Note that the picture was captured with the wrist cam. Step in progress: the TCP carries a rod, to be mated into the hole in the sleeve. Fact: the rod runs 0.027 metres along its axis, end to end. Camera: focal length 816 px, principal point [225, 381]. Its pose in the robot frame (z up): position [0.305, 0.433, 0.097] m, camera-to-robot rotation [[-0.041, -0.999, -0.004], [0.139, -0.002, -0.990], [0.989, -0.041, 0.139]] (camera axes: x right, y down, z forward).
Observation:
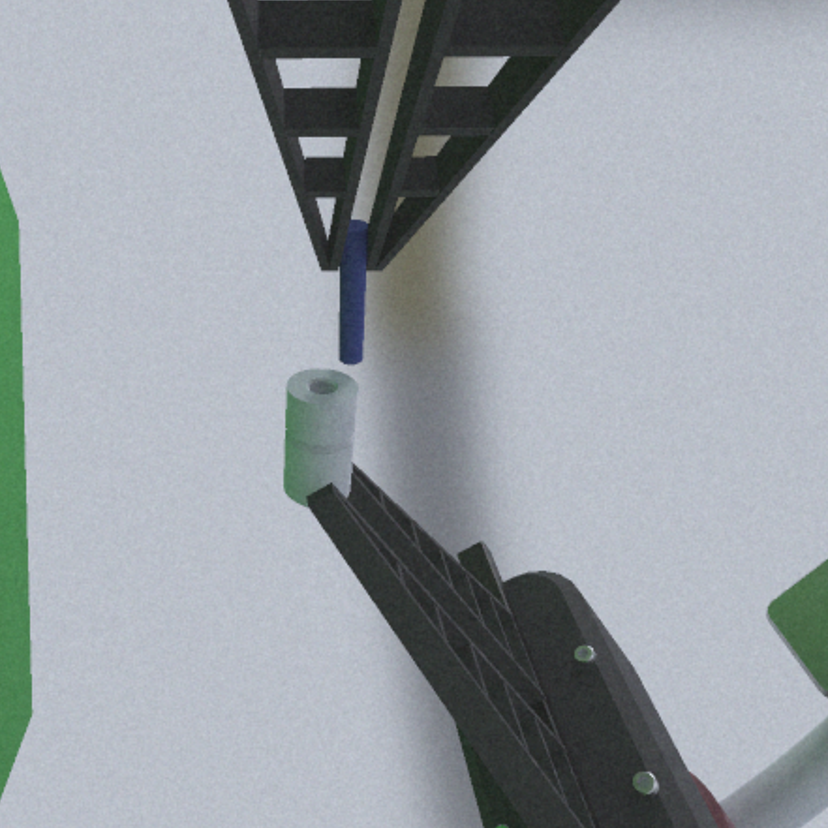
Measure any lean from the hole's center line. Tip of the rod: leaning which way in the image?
Right
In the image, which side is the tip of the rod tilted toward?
Right
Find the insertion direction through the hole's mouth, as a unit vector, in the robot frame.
[-0.87, -0.50, 0.04]
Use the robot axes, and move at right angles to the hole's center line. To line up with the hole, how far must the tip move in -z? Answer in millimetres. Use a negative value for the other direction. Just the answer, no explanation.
+6.9
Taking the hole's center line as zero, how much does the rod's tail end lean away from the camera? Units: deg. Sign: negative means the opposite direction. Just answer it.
-9
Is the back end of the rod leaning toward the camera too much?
Yes
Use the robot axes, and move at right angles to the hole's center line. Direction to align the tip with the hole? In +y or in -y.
+y
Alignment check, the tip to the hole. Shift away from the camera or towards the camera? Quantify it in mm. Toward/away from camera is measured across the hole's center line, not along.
8.4 mm towards
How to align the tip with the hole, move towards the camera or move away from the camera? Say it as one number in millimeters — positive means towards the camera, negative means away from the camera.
+8.4
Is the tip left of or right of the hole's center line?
right
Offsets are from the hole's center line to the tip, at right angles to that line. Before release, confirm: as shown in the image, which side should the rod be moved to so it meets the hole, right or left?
Left
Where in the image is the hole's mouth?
[322, 386]
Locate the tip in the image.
[350, 357]
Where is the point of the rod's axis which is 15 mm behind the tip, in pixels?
[352, 287]
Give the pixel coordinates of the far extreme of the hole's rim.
[323, 379]
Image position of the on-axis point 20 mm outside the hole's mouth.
[328, 279]
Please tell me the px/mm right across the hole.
5.8
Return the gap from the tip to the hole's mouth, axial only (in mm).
1.5
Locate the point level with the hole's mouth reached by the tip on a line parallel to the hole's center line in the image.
[350, 364]
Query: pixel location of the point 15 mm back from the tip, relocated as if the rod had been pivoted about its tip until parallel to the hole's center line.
[356, 281]
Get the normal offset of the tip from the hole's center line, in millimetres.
9.6
